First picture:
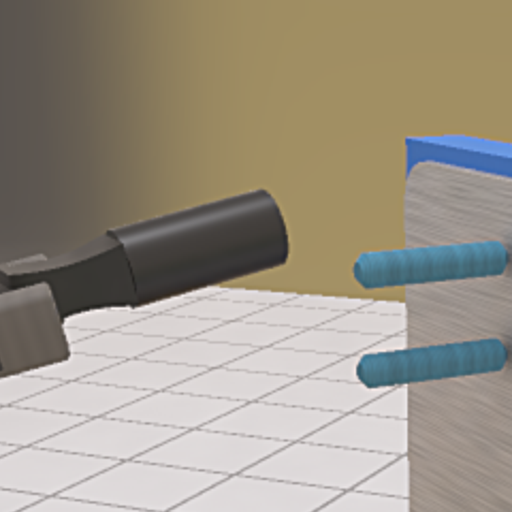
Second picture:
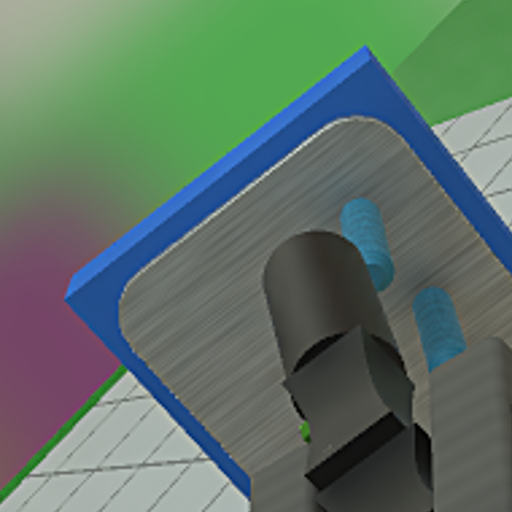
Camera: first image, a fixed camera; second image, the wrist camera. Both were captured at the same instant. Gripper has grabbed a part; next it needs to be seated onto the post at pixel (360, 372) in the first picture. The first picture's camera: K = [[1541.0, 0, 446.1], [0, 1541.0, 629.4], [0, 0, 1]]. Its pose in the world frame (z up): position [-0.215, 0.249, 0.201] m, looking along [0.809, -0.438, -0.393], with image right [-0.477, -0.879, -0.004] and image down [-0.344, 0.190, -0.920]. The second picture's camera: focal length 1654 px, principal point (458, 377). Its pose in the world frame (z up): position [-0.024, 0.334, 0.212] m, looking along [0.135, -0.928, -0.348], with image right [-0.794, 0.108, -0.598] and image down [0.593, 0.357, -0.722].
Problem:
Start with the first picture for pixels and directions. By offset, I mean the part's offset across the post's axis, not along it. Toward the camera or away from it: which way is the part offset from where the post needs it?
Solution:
Toward

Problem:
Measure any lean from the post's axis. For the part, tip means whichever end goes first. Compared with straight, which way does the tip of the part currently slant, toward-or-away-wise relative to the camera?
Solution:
Toward the camera

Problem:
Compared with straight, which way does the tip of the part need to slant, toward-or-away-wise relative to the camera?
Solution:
Away from the camera

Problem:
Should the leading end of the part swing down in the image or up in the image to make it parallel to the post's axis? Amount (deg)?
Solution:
down, 10°

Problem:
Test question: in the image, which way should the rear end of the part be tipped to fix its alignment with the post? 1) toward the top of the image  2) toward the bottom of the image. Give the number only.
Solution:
1
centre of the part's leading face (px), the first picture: (272, 226)
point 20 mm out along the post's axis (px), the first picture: (242, 387)
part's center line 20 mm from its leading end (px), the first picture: (149, 261)
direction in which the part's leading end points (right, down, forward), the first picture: [0.87, -0.35, 0.36]
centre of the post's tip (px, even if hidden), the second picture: (452, 371)
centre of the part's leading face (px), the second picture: (314, 277)
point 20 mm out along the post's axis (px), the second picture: (470, 435)
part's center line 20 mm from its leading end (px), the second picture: (342, 363)
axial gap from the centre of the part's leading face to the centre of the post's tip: 0.0124 m
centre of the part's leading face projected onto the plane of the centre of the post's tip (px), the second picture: (312, 245)
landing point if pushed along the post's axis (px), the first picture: (347, 220)

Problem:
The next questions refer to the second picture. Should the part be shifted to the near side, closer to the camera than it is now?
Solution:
No

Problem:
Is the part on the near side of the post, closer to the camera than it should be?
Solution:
Yes
